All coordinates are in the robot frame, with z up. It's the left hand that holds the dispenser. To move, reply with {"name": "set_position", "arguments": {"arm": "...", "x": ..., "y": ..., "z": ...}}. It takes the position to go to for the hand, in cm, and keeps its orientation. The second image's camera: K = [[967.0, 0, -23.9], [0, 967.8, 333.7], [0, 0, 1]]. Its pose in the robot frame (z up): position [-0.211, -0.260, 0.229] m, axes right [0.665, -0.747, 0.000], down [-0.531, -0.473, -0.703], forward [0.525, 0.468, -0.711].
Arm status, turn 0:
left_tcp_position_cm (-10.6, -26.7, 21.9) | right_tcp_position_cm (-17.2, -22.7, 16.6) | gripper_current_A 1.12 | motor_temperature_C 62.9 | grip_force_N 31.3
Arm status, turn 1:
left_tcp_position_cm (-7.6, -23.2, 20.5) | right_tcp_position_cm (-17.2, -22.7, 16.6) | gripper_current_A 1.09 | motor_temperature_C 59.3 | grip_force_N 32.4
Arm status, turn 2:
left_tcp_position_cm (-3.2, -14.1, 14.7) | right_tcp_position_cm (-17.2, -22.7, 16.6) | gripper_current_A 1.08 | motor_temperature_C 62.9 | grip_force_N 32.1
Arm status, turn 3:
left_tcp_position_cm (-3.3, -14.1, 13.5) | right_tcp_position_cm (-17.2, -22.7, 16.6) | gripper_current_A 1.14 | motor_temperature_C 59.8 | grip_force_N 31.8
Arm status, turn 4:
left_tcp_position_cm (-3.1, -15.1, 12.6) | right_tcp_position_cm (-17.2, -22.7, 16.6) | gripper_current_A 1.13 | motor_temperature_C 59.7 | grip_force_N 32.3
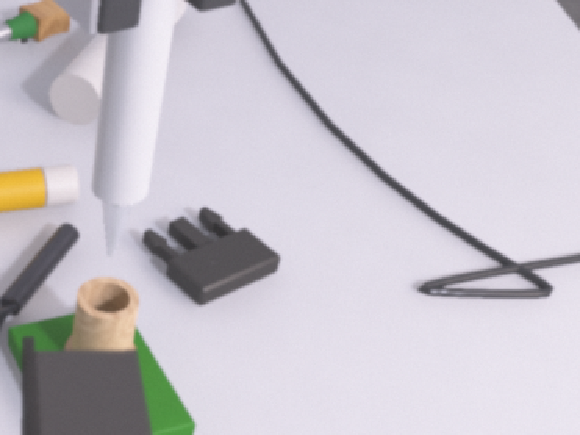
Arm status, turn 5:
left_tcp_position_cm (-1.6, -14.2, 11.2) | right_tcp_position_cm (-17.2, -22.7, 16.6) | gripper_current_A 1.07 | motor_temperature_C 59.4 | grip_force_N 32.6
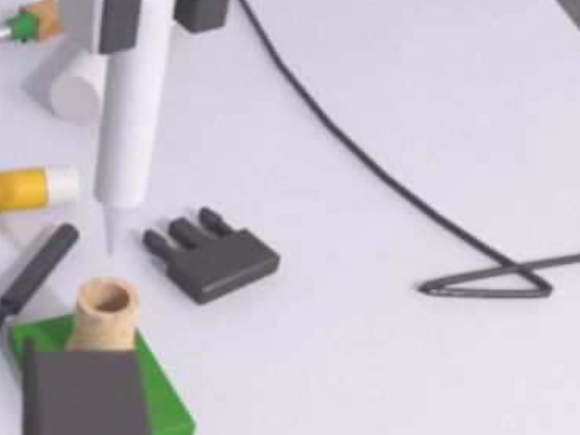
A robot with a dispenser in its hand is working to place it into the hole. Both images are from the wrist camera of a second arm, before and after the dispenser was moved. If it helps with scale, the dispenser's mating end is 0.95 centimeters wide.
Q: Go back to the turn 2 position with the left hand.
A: {"name": "set_position", "arguments": {"arm": "left", "x": -3.2, "y": -14.1, "z": 14.7}}
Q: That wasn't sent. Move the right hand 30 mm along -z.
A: {"name": "set_position", "arguments": {"arm": "right", "x": -17.2, "y": -22.7, "z": 13.6}}
